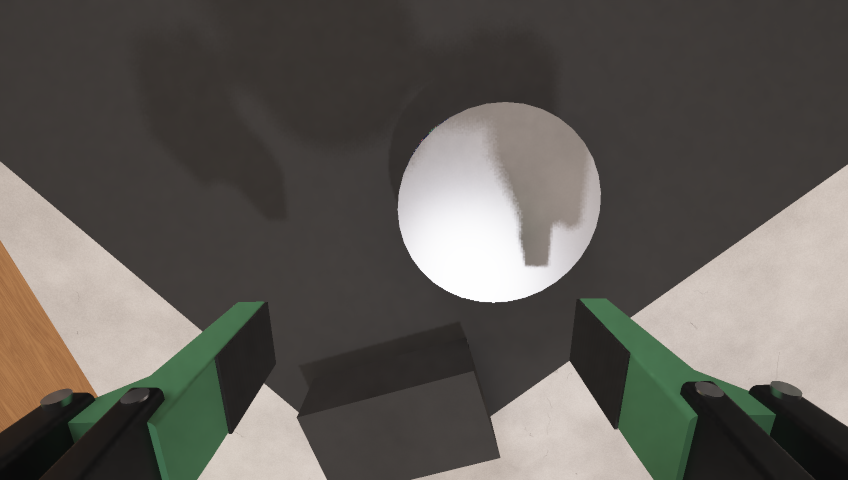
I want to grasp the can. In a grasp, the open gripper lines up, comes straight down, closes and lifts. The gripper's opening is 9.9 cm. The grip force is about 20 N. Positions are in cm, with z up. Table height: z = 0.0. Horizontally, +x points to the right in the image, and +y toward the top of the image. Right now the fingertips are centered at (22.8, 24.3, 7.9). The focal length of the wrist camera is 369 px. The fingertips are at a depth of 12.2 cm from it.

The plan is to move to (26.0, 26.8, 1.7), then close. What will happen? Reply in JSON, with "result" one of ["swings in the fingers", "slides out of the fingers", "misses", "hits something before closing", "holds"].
{"result": "holds"}

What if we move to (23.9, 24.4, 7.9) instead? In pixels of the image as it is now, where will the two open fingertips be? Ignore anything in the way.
(305, 330) and (605, 327)

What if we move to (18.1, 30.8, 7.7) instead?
(79, 125) and (428, 122)

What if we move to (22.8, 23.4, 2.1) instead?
(320, 286) and (523, 284)

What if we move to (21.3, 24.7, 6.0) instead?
(250, 296) and (515, 293)
